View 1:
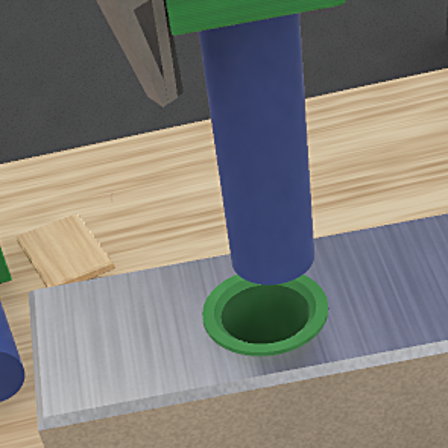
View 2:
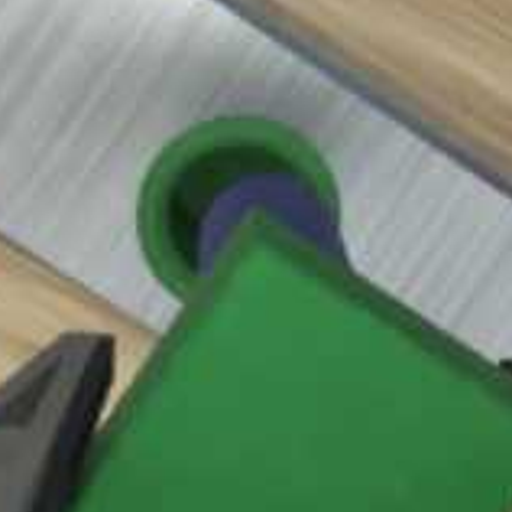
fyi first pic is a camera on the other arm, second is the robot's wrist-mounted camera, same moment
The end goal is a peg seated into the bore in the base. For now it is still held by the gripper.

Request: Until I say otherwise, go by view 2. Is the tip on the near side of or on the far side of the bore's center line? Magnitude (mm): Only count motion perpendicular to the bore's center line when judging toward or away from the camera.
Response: far side, 0.5 mm
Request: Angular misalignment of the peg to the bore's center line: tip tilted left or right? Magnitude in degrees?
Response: 0 degrees
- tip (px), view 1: (272, 257)
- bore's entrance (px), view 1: (264, 308)
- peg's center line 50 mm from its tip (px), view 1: (248, 23)
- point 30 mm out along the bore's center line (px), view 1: (252, 190)
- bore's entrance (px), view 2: (239, 218)
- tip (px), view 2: (270, 243)
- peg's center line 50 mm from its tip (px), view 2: (292, 400)
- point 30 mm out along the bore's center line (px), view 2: (245, 290)
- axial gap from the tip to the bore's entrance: 11.6 mm
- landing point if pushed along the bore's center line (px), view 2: (266, 218)
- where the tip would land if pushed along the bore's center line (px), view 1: (276, 300)
